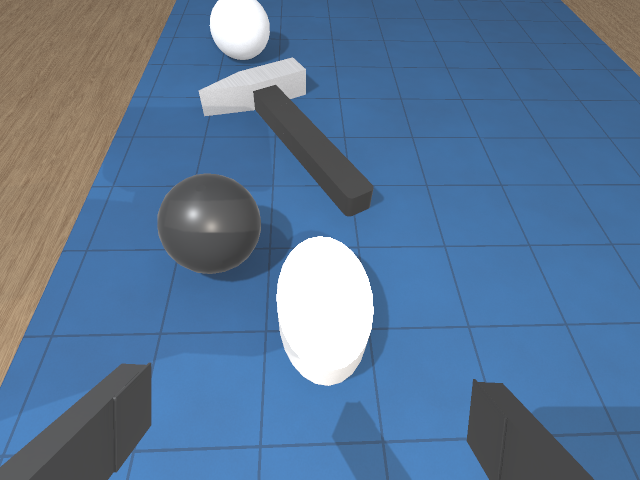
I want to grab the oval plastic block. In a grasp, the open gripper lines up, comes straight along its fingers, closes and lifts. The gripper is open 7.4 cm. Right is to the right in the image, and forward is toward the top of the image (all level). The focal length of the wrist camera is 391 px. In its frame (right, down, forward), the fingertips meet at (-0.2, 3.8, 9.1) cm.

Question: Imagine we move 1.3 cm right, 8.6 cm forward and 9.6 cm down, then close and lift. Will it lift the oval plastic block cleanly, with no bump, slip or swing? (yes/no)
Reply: yes

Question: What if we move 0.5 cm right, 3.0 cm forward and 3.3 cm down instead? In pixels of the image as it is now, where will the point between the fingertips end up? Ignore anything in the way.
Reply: (325, 339)

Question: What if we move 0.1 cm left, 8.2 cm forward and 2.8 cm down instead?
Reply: (311, 217)

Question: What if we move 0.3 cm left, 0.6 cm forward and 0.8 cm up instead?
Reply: (297, 362)

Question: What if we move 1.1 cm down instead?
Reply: (310, 414)

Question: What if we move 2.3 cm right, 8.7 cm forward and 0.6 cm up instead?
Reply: (379, 144)

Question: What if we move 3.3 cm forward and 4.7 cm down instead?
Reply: (310, 347)

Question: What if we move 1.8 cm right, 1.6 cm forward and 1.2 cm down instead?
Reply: (374, 355)

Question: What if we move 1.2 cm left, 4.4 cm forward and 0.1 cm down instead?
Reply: (273, 251)
